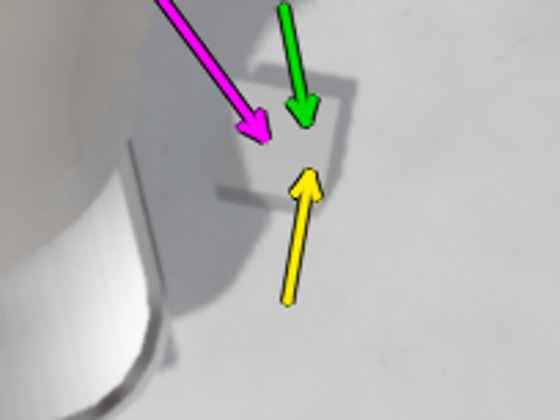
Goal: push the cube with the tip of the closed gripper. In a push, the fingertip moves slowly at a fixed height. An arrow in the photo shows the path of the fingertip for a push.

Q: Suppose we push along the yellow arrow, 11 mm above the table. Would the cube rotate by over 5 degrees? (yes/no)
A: yes
